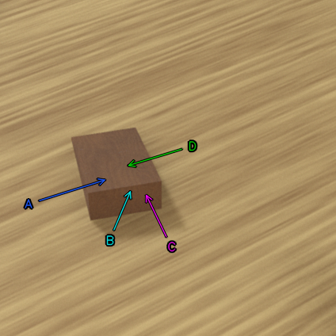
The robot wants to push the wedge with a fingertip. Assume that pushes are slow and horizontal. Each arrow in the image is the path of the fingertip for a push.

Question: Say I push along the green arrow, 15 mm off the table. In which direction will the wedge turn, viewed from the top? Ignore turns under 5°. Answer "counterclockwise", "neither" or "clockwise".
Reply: neither
